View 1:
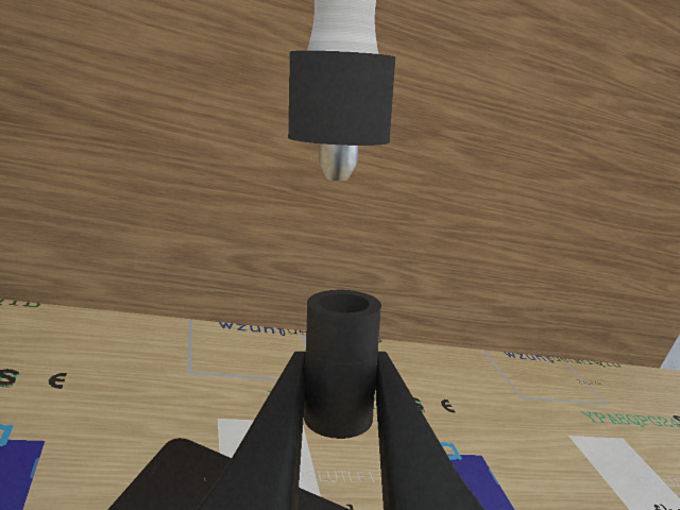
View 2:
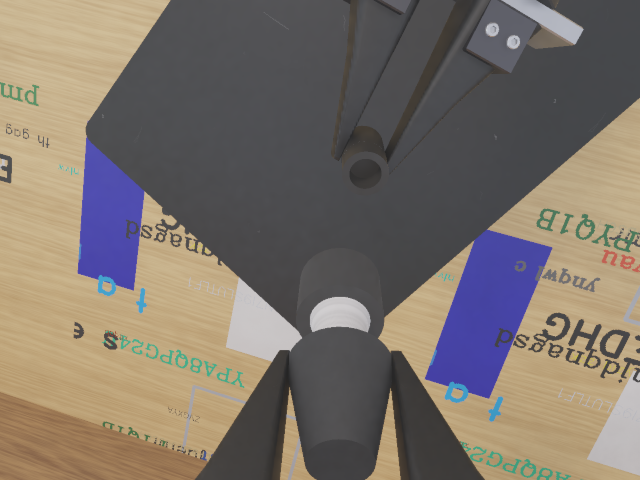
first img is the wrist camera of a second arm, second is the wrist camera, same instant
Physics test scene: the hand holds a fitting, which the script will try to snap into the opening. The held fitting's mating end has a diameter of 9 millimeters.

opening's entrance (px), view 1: (344,302)
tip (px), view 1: (337,178)
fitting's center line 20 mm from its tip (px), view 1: (341,87)
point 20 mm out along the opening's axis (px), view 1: (349,205)
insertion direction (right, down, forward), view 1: [-0.05, 0.96, 0.29]
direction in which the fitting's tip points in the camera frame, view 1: [-0.05, 0.96, 0.29]
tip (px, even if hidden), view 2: (339,265)
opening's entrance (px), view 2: (365,174)
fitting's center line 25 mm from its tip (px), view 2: (339,317)
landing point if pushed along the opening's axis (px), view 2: (339,231)
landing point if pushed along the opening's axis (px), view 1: (333,267)
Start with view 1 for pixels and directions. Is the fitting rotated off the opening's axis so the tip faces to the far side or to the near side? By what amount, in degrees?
0 deg
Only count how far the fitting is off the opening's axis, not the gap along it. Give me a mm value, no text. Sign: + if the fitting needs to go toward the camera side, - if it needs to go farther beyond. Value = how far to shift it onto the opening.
22.1
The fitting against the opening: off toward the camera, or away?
away
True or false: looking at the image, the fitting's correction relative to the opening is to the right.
True
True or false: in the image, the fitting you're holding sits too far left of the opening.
True
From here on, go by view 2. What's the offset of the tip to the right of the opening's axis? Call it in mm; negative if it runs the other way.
-9.2
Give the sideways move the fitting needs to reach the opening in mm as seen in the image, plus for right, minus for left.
+9.2 mm
